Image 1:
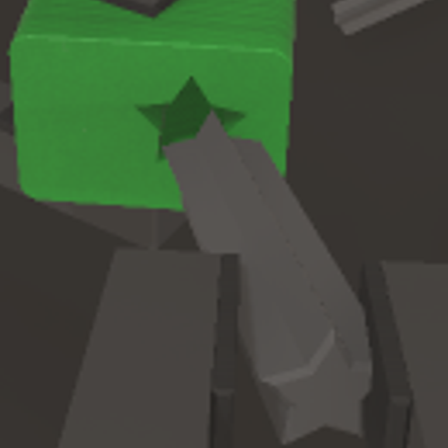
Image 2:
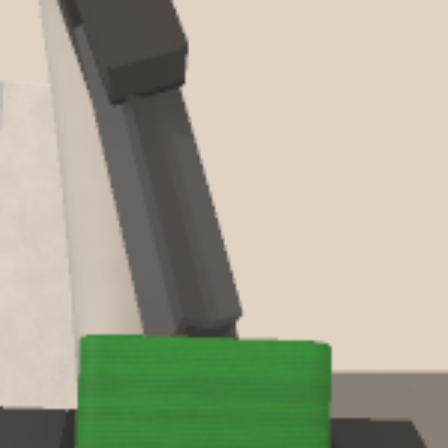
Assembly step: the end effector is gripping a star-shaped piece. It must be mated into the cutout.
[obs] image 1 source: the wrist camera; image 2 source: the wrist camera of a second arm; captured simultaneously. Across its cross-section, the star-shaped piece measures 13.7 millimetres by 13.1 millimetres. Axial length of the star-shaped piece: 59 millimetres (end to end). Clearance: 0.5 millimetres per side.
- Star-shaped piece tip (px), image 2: (200, 340)
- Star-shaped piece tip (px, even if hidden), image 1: (210, 157)
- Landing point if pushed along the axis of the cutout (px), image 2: (199, 373)
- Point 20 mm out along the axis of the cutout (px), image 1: (176, 216)
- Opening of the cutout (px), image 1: (190, 125)

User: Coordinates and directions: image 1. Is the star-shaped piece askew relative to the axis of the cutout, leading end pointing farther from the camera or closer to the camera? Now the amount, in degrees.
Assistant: Farther, 15°
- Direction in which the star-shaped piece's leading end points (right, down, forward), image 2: [0.16, 0.89, -0.42]
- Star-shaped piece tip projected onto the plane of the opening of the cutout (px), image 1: (212, 138)
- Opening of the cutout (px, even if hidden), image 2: (186, 369)
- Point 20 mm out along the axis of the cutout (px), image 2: (189, 221)

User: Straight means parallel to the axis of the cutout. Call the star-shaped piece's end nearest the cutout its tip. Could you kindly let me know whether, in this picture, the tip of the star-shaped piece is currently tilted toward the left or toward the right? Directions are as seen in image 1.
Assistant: The tip is tilted toward the left.

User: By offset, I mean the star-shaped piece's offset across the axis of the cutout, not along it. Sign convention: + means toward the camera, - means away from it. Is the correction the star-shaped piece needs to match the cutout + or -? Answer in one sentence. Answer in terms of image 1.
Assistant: The correction is +.

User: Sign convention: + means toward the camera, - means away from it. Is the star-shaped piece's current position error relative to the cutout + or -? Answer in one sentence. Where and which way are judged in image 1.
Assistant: The error is -.
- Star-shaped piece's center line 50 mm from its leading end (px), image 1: (306, 349)

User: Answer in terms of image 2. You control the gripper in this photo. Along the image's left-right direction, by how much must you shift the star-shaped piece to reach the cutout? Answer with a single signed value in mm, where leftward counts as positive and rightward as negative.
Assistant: +1.7 mm

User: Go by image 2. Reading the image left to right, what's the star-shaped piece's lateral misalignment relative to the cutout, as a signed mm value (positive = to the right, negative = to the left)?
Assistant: +1.7 mm
